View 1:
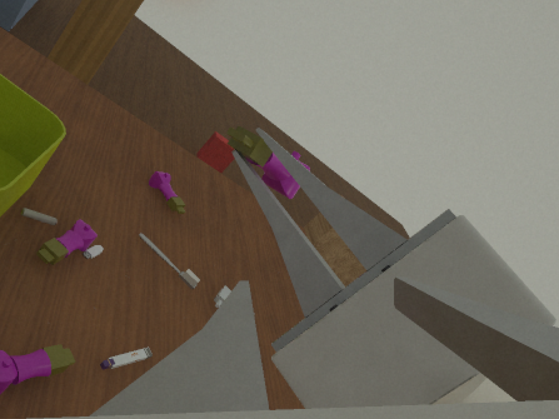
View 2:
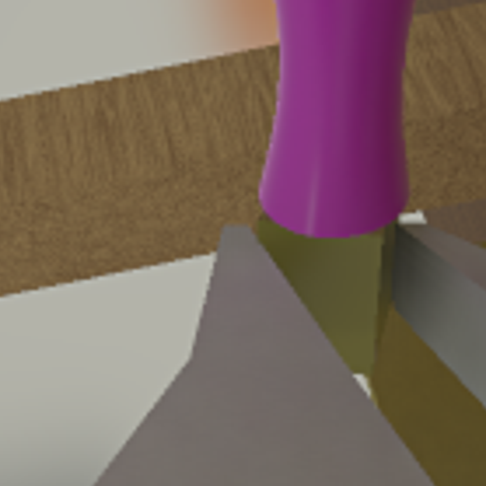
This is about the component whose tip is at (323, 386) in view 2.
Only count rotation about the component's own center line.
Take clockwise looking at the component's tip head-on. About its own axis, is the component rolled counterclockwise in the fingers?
Yes
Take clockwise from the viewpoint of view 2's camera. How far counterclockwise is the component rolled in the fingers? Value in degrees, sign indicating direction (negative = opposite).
-20
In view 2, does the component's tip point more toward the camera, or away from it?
Away
